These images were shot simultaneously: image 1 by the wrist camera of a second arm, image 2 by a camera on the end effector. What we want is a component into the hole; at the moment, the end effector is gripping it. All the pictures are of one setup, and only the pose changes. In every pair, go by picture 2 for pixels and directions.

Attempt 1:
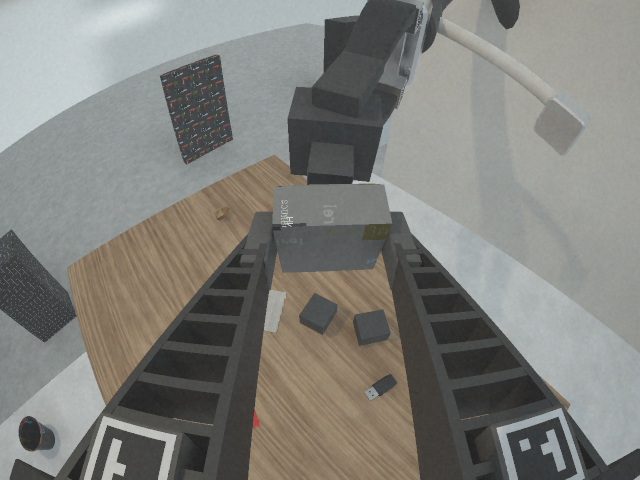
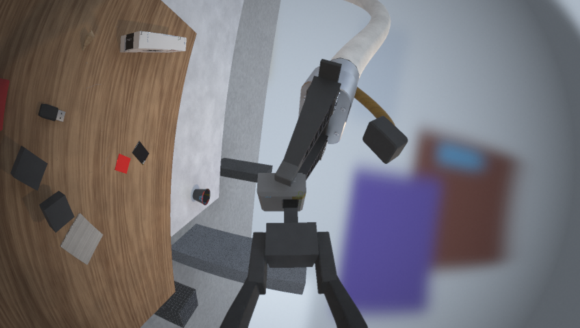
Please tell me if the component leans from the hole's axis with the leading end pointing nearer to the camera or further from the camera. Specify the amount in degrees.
8.0° further

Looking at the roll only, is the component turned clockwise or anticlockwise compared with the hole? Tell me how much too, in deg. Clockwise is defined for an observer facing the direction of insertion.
0.9° anticlockwise
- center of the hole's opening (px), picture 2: x=290, y=204
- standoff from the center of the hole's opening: 0.70 cm

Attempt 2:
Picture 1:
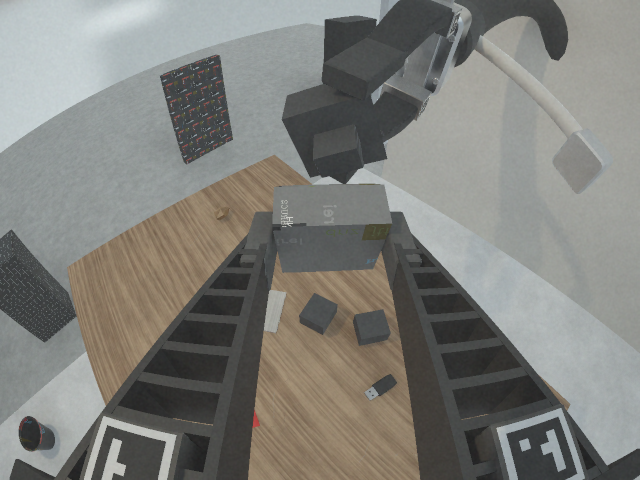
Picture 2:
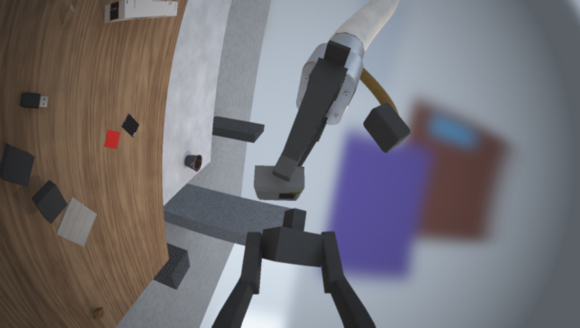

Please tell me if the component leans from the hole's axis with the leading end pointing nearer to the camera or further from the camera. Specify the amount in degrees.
4.3° further

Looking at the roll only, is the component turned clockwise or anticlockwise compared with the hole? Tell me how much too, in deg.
20.1° clockwise
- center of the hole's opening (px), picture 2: x=286, y=196
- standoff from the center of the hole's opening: 1.11 cm

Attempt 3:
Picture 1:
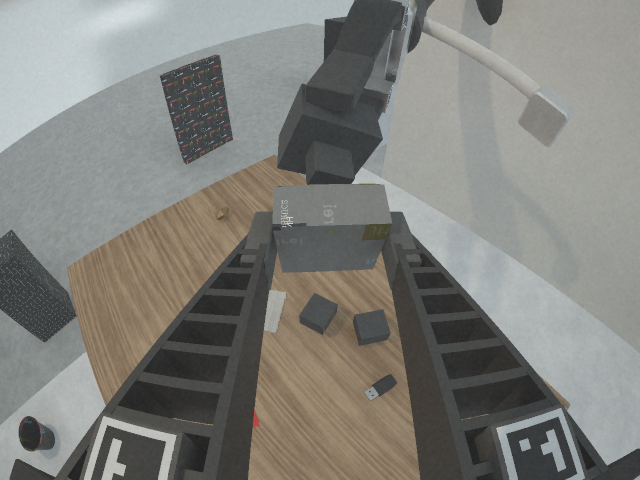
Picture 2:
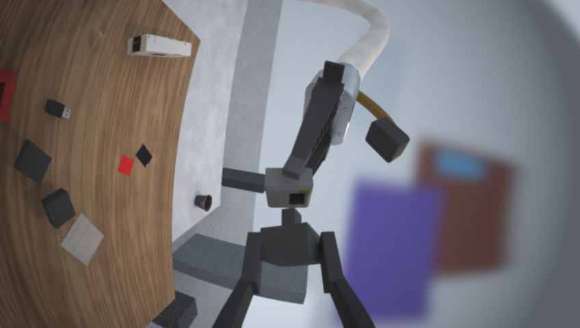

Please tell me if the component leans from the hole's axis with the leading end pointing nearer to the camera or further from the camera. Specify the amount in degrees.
0.0°

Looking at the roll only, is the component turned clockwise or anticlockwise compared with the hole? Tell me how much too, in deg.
21.5° anticlockwise
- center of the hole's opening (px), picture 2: x=297, y=199
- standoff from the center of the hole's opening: 1.07 cm

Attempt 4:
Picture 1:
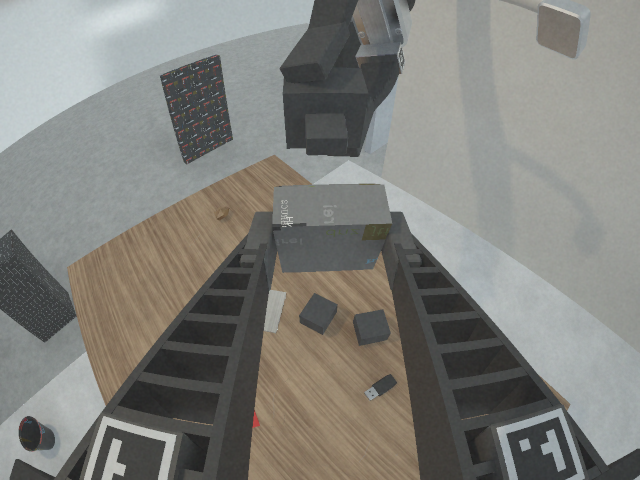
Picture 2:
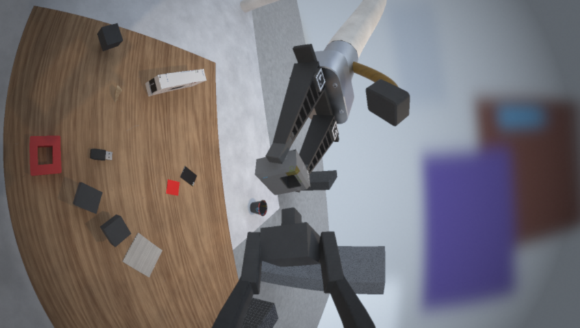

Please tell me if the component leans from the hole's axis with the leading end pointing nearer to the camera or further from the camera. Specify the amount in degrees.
0.0°

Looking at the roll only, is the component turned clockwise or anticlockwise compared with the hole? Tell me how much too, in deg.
0.2° anticlockwise
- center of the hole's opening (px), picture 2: x=290, y=182
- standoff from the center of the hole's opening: 2.52 cm

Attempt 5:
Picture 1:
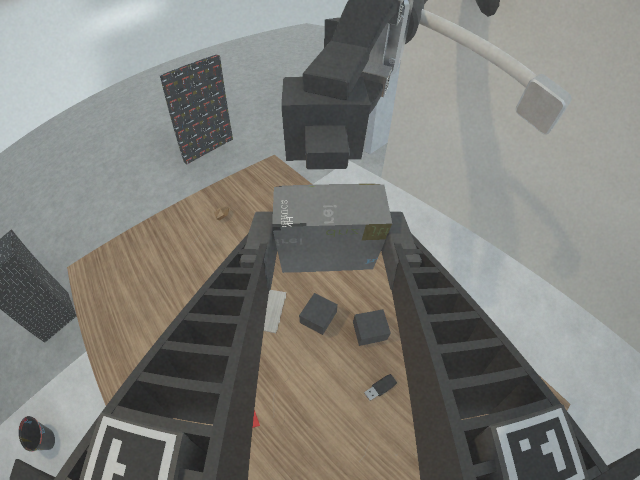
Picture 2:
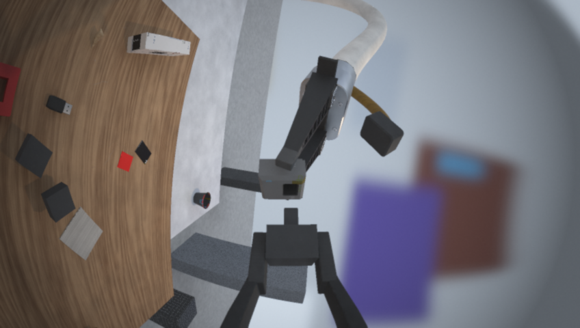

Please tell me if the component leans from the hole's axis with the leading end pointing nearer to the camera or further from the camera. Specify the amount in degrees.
0.0°

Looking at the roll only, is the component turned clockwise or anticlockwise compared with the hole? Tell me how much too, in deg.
0.0°
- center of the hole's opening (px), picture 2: x=290, y=190
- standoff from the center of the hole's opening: 1.79 cm
